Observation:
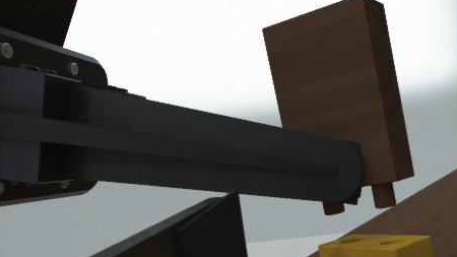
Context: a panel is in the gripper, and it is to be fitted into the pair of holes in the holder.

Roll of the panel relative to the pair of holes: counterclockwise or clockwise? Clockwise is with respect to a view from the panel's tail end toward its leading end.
counterclockwise
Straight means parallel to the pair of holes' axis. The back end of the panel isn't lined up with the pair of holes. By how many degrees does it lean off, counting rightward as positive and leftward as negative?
-2°
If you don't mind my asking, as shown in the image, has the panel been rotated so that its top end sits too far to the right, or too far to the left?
Its top end sits 2° too far to the left.
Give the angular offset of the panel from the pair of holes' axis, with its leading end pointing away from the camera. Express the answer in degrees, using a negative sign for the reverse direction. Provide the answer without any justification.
-1
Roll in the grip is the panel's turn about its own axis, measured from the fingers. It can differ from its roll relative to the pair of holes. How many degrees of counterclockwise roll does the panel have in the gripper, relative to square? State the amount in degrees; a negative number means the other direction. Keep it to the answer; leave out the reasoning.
-27
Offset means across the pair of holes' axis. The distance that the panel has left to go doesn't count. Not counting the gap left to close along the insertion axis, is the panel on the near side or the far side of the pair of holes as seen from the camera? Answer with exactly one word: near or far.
far
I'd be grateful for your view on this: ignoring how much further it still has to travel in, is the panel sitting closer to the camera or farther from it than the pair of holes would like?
farther
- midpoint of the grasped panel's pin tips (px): [359, 210]
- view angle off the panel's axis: 84°
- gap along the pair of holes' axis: 11.6 mm
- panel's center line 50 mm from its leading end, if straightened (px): [338, 75]
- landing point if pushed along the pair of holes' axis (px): [364, 240]
